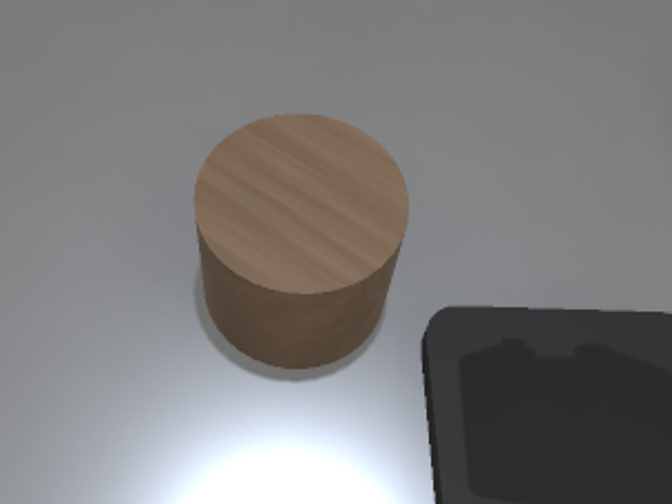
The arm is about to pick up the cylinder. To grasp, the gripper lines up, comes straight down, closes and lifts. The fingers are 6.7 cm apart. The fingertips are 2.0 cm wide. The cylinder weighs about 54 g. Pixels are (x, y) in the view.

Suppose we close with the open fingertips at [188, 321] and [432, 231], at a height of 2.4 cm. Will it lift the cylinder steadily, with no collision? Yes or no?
Yes
